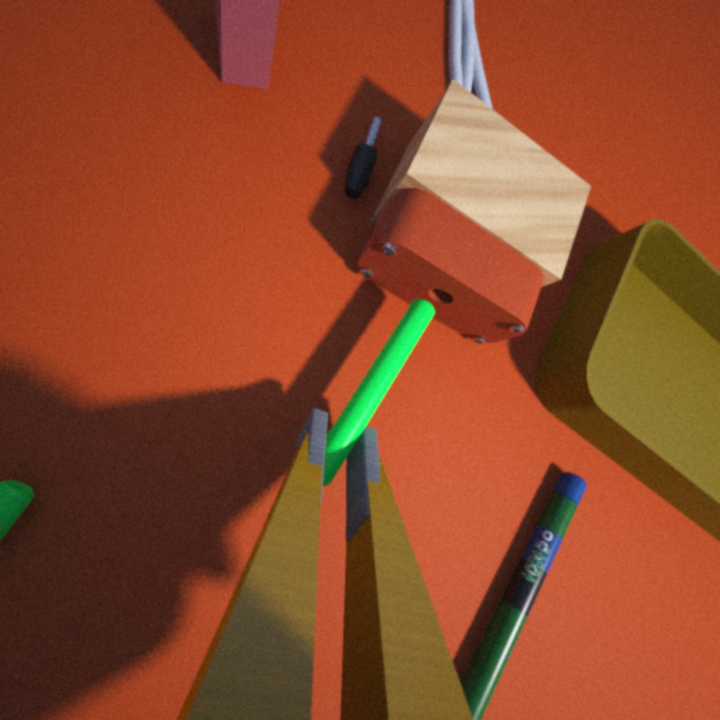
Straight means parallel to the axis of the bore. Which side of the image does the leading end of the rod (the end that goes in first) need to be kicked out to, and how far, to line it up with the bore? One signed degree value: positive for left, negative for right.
8°
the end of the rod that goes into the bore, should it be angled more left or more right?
left
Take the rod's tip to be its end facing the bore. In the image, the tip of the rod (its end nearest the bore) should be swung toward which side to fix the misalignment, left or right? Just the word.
left
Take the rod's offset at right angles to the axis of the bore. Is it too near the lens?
Yes
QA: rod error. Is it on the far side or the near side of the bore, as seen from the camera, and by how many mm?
Near side, 2 mm
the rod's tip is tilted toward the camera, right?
no
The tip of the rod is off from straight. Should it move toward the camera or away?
toward
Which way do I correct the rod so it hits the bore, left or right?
right
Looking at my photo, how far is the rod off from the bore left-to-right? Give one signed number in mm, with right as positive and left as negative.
-4 mm
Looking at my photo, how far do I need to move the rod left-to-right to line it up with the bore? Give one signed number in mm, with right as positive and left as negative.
+4 mm
